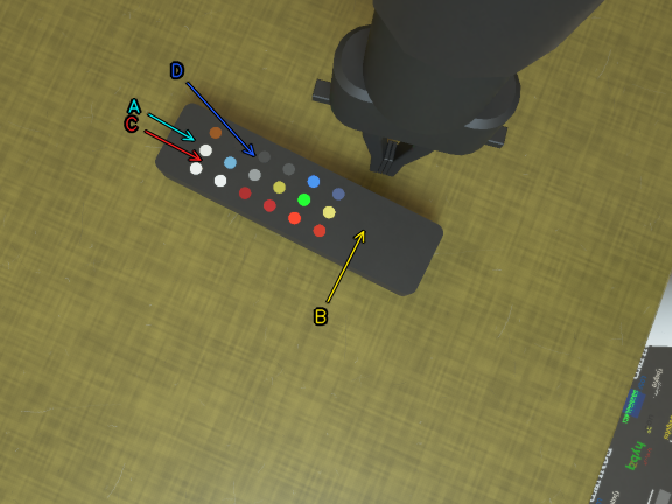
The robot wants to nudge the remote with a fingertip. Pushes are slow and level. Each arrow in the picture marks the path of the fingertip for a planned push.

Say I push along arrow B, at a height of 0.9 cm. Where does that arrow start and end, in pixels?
From (327, 301) to (363, 231)

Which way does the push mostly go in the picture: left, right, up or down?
up

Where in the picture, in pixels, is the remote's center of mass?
(298, 200)

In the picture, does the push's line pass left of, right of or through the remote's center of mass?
Right of it

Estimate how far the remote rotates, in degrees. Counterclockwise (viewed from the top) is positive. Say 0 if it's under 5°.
17
